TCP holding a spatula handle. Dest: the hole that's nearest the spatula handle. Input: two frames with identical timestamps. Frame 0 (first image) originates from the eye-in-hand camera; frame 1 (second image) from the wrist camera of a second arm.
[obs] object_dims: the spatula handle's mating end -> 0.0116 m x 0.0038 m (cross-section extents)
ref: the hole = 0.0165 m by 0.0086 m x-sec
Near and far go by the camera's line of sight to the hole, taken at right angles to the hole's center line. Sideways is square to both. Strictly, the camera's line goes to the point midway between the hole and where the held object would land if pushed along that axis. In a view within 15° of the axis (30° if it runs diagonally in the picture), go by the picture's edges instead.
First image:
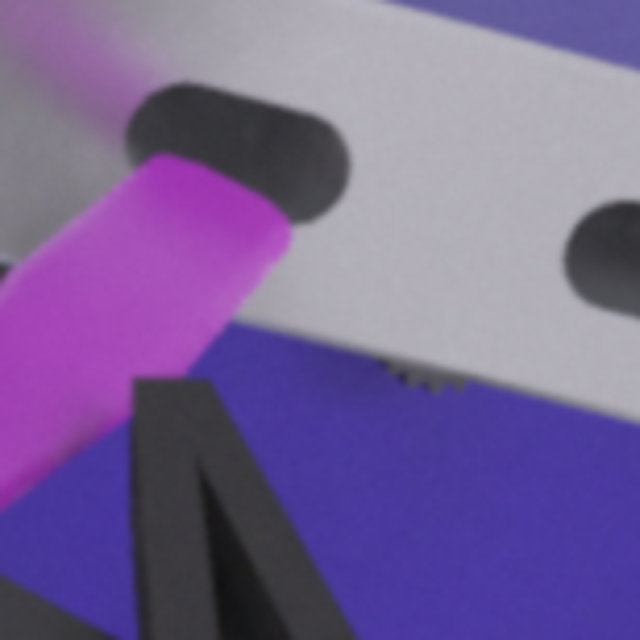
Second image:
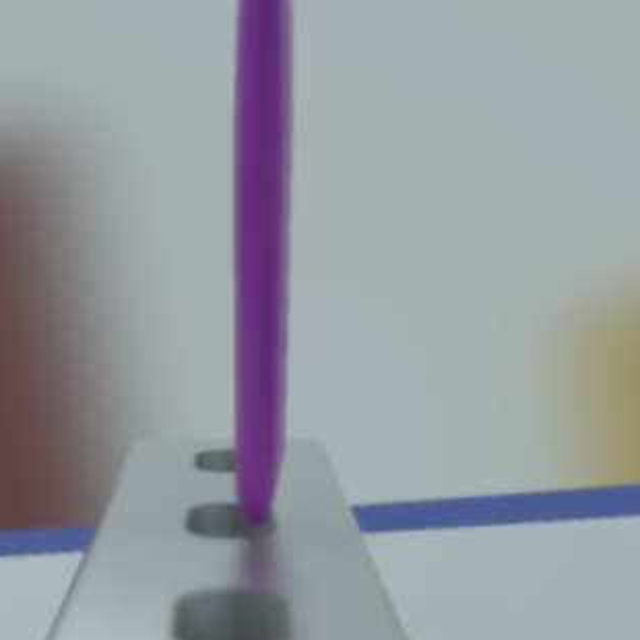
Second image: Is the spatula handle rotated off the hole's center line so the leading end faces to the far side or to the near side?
far side
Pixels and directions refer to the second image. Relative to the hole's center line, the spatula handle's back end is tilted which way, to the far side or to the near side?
near side
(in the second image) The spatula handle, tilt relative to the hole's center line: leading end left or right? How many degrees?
right, 0.1 deg
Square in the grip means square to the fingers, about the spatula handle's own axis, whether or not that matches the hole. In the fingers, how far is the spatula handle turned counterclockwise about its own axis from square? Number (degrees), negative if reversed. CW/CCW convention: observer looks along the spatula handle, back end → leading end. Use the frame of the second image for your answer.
-24.9
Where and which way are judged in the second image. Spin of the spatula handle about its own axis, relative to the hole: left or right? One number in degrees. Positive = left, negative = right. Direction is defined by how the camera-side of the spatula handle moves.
8.4
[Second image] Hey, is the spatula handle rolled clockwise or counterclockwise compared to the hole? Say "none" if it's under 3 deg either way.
clockwise
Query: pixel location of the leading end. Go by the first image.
x=227, y=197
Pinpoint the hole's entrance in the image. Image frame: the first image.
x=238, y=155
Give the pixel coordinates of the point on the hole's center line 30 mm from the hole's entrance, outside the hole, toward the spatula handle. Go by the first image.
x=296, y=303
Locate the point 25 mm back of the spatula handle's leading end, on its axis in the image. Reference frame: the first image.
x=141, y=280
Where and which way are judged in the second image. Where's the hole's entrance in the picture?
x=230, y=519
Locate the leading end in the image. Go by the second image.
x=260, y=506
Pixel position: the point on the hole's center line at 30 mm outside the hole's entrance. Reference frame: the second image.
x=231, y=189
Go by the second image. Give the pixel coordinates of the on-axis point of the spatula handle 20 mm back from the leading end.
x=262, y=307
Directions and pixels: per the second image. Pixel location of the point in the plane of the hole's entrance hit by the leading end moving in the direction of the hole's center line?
x=259, y=519
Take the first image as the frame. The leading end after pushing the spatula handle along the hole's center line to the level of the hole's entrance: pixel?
x=225, y=191
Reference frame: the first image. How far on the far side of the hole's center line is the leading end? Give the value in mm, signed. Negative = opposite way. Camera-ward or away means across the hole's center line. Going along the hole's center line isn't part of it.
2.1
